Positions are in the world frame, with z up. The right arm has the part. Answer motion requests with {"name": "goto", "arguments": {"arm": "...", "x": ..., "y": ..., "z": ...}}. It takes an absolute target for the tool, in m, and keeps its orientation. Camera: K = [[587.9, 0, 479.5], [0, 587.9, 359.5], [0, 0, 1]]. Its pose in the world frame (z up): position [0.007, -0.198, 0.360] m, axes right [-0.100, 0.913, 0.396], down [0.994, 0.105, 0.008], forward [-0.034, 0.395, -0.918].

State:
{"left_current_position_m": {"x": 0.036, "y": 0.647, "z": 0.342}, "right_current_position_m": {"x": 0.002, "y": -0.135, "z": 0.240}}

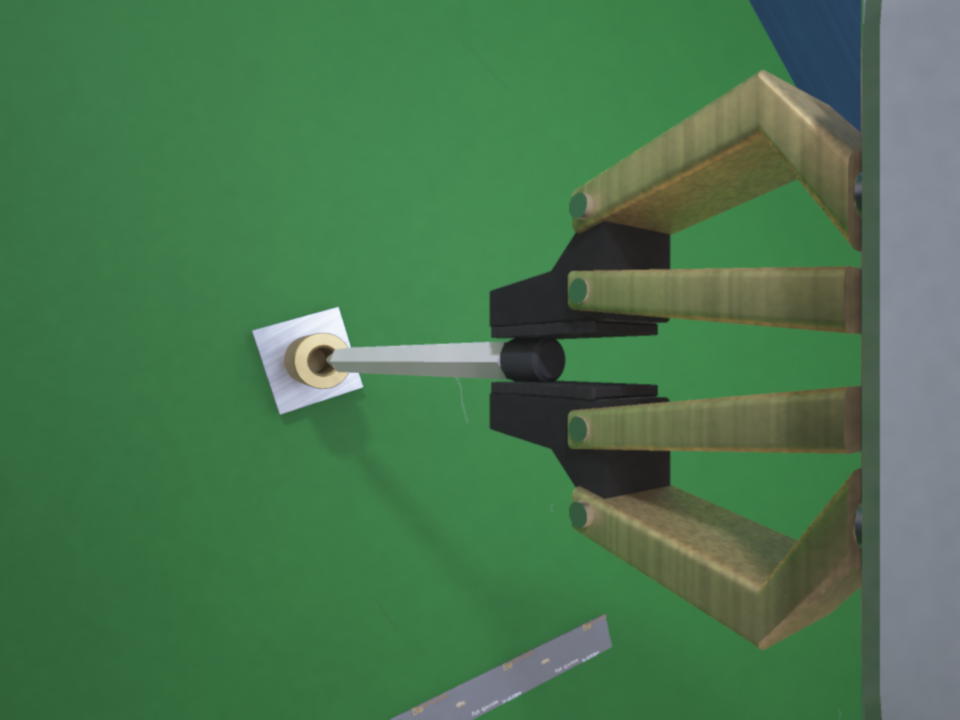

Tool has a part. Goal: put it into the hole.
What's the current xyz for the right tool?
{"x": 0.002, "y": -0.135, "z": 0.240}
